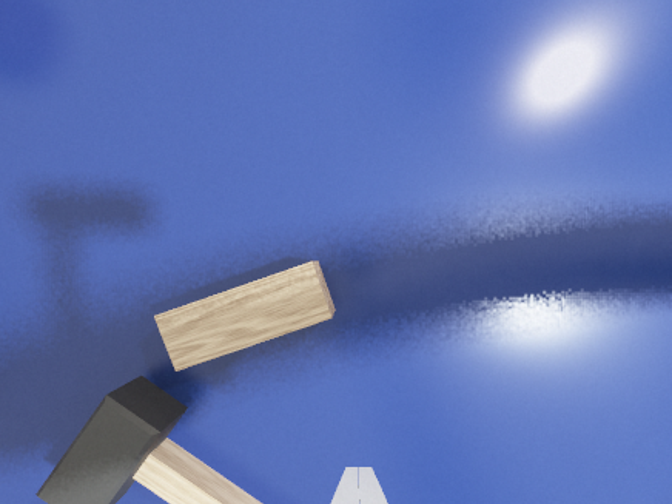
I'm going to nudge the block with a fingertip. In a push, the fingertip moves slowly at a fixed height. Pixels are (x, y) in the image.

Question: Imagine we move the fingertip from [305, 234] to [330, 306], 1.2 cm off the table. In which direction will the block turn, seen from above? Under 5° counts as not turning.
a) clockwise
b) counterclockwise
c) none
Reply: a

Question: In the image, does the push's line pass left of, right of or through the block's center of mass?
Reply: Right of it

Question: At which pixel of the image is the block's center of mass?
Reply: [251, 312]

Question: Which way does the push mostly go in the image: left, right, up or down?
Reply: down
